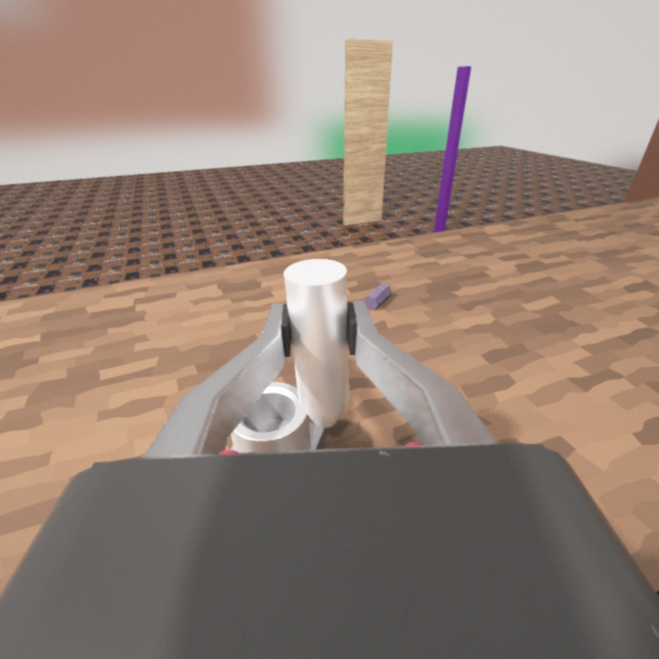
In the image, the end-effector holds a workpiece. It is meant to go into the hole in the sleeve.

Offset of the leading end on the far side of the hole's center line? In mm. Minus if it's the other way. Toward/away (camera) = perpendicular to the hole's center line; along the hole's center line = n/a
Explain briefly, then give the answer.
Leading end at x=325, y=418, hole at x=268, y=408
Gap along the axis ≈ 3.6 mm
Pushed straight in, it lands at x=325, y=424
Its miss has a component of 22.0 px toward the camera
Scale that way ≈ 1.65 px/mm
Offset = 22.0 / 1.65 = 13.3 mm
So: -13.3
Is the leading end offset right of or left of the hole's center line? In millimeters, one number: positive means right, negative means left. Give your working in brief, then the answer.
Leading end at x=325, y=418, hole at x=268, y=408
Gap along the axis ≈ 3.6 mm
Pushed straight in, it lands at x=325, y=424
Its miss has a component of 55.9 px right
Scale that way ≈ 2.24 px/mm
Offset = 55.9 / 2.24 = 25.0 mm
So: +25.0
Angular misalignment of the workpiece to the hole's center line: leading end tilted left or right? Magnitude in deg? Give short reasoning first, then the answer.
Leading end at x=325, y=418
50 mm back along its center line: x=318, y=319
If it were straight, that would be at x=323, y=320
The difference has a component of 4.5 px left
At about 2.77 px/mm, that's 4.5 / 2.77 = 1.6 mm
Its top leans asin(1.6 / 50) = 2° that way, so its leading end points right
So: Right, 2°
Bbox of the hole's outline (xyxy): [240, 389, 295, 429]
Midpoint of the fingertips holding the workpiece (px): x=318, y=318
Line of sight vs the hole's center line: 45°
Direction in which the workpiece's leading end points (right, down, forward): [0.04, 0.84, 0.54]
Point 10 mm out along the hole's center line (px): x=266, y=392
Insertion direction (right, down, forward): [0.01, 0.83, 0.55]
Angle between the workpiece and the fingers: 91°
